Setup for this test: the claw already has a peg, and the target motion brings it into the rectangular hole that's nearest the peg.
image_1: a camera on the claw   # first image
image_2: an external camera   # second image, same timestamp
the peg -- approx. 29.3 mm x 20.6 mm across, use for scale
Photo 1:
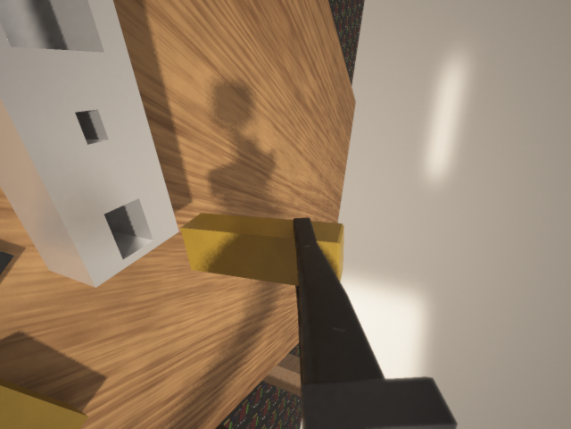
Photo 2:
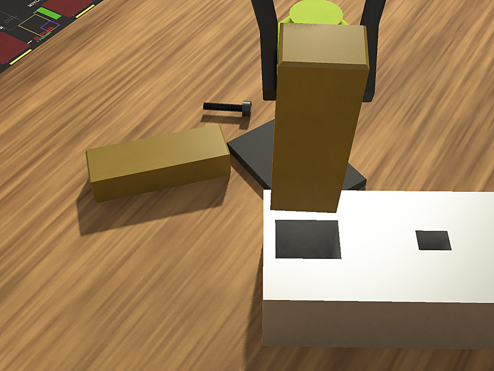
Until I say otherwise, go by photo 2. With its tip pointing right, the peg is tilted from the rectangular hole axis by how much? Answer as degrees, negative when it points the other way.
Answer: -1
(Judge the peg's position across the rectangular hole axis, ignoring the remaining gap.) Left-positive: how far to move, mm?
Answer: -4 mm
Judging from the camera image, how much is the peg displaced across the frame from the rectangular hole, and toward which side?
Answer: 4 mm toward the left
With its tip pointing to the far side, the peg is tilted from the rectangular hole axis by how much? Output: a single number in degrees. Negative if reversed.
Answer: 6
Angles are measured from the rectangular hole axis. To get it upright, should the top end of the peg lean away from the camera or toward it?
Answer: away
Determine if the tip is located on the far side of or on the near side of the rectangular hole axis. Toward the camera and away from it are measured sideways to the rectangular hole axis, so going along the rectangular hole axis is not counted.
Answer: near side
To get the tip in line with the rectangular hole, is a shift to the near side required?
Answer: no
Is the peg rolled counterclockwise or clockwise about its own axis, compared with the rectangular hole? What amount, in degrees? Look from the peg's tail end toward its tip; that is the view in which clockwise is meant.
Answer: clockwise, 2 degrees
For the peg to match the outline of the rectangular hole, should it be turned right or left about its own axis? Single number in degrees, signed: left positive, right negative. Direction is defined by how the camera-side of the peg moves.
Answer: -2
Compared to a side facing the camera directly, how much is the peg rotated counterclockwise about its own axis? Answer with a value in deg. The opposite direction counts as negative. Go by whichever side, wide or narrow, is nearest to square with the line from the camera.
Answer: 6
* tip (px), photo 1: (194, 240)
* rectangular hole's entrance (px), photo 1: (131, 228)
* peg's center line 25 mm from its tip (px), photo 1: (229, 244)
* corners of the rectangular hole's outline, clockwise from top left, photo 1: (103, 214), (138, 198), (153, 240), (122, 259)
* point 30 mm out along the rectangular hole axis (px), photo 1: (164, 235)
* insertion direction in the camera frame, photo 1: [-0.91, -0.13, 0.39]
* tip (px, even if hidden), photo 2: (303, 193)
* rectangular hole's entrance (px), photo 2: (307, 238)
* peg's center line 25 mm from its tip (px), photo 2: (307, 161)
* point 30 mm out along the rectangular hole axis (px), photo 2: (311, 202)
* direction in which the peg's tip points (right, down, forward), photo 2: [0.00, 0.56, 0.83]
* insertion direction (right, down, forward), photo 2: [0.01, 0.65, 0.76]
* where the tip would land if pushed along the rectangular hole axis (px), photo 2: (297, 251)
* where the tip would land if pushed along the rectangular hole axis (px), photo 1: (143, 229)
